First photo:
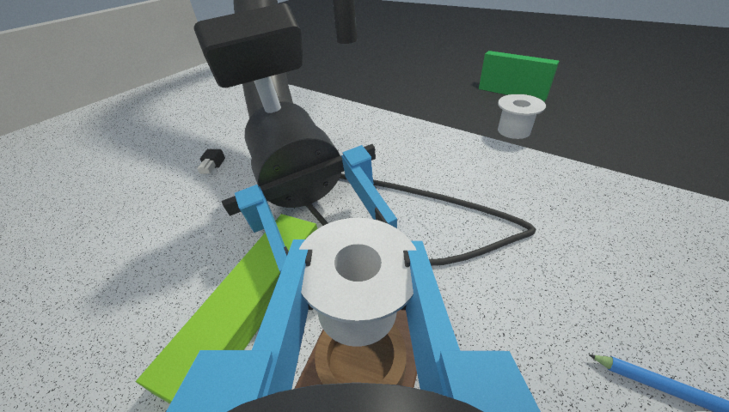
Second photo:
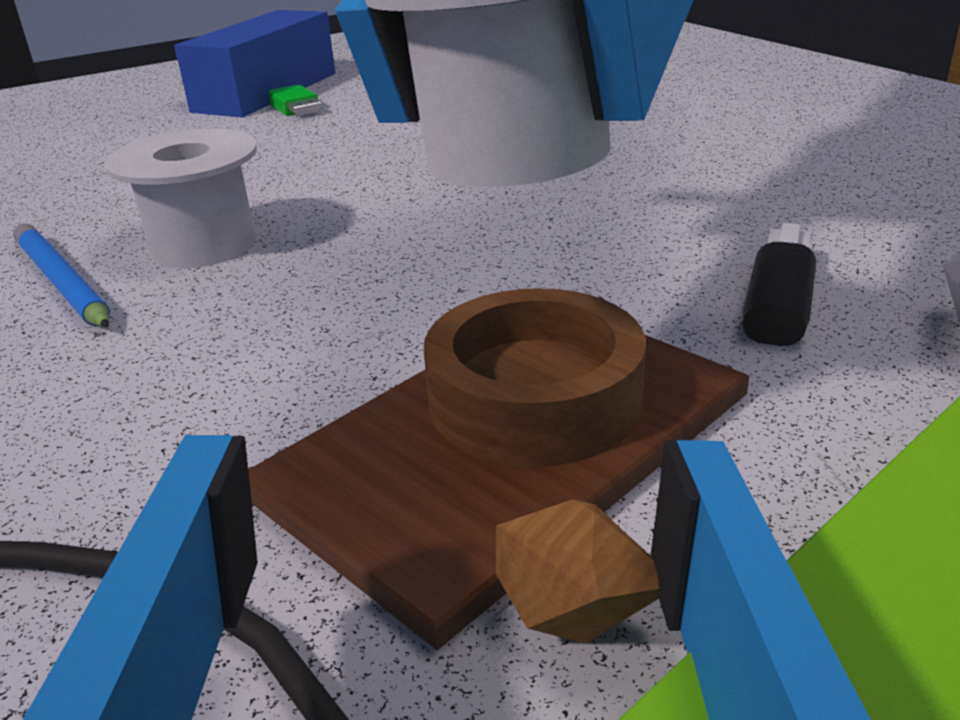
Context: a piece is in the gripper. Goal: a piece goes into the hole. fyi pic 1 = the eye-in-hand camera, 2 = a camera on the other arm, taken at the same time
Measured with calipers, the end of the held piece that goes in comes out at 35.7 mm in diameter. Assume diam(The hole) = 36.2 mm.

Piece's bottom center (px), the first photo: x=357, y=307
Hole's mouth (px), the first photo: x=360, y=352
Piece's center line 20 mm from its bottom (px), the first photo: x=357, y=282
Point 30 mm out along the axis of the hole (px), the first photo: x=356, y=325
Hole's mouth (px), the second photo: x=533, y=339
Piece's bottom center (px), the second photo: x=518, y=155
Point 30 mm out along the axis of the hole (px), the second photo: x=530, y=213
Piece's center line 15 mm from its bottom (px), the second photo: x=510, y=77
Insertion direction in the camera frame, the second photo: [0.05, 0.85, 0.53]
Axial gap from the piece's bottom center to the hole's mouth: 42.7 mm
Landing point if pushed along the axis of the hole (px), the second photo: x=524, y=342
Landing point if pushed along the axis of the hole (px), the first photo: x=363, y=349
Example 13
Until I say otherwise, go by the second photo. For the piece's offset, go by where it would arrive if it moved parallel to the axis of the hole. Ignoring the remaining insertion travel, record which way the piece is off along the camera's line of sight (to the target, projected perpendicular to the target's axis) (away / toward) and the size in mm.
Toward, 1.1 mm
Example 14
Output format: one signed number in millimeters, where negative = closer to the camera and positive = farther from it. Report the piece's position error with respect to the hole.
-1.1
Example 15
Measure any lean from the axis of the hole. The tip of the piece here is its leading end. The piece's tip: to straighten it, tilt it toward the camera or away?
Away, by 2°.
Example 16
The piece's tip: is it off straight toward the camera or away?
Toward, by 2°.
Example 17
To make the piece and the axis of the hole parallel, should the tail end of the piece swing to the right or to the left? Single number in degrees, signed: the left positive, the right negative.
-4
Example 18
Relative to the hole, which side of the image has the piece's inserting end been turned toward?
Right
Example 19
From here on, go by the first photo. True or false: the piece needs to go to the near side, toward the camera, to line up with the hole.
True
